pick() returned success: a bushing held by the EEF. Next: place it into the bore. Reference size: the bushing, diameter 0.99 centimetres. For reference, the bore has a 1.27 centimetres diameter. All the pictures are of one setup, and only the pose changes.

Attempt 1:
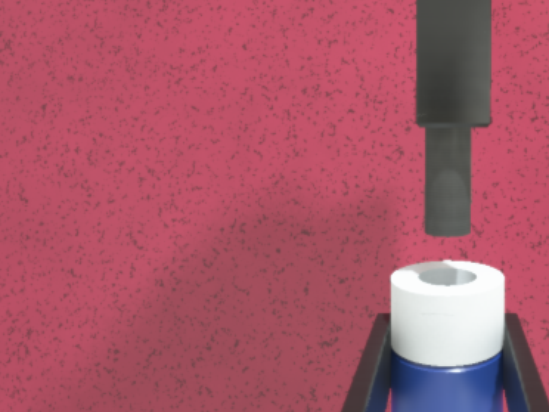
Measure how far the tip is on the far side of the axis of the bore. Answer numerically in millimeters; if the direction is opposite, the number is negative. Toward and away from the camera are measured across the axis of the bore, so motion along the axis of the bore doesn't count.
0.0
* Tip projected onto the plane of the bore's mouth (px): (447, 276)

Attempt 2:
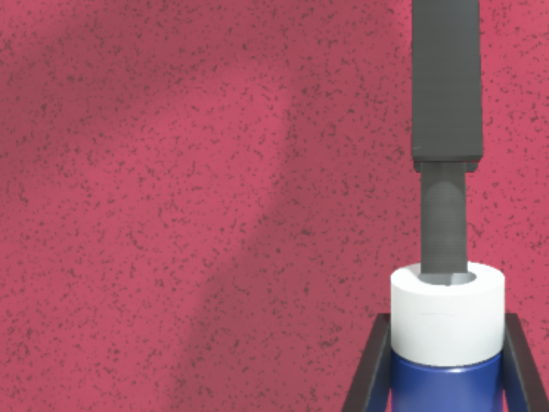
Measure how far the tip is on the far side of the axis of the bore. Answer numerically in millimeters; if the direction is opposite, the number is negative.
-2.5
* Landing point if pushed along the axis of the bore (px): (444, 280)

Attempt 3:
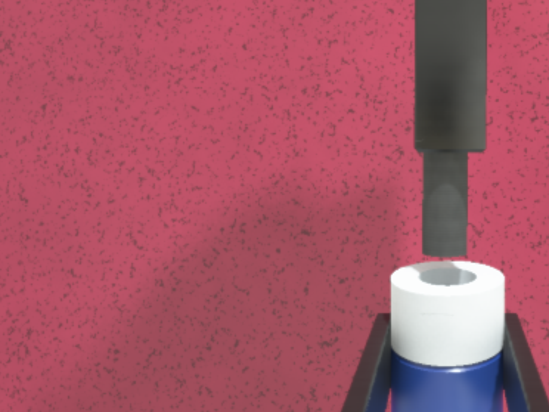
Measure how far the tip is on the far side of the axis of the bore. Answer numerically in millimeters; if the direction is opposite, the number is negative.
2.5
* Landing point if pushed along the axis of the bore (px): (444, 273)
